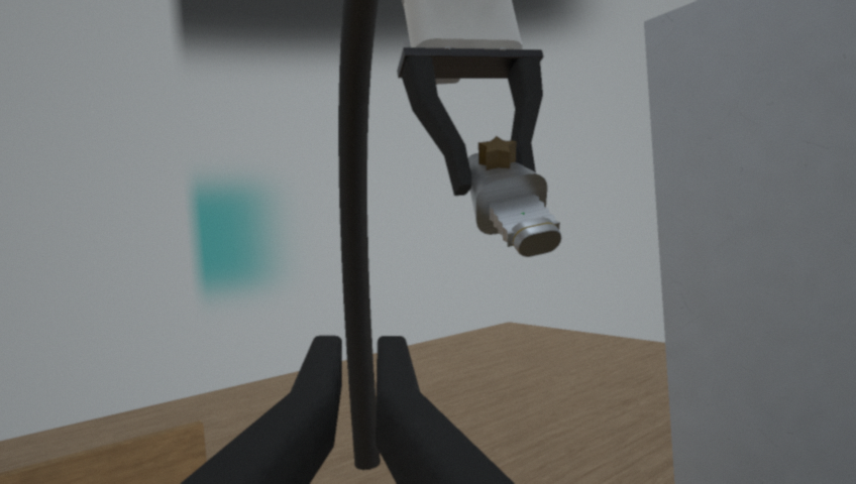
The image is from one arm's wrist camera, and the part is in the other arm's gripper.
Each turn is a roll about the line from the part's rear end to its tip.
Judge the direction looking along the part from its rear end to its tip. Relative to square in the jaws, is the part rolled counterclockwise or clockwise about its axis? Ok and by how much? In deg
Clockwise, 9 degrees

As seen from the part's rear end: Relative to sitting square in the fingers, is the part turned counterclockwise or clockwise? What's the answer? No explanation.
Clockwise

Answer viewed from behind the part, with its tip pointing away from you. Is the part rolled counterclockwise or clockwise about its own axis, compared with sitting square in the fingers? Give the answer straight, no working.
Clockwise

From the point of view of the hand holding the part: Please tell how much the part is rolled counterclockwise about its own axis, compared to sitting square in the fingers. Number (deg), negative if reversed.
-9
